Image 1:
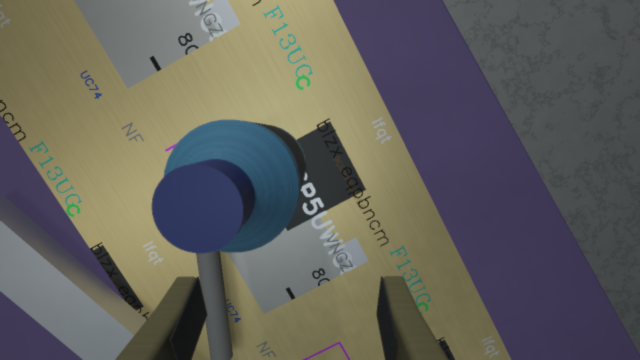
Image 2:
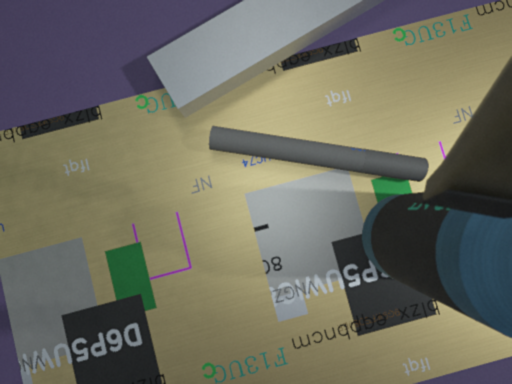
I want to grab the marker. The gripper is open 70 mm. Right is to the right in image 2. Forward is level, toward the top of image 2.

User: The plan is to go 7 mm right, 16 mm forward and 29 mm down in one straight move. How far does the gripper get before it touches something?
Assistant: All the way
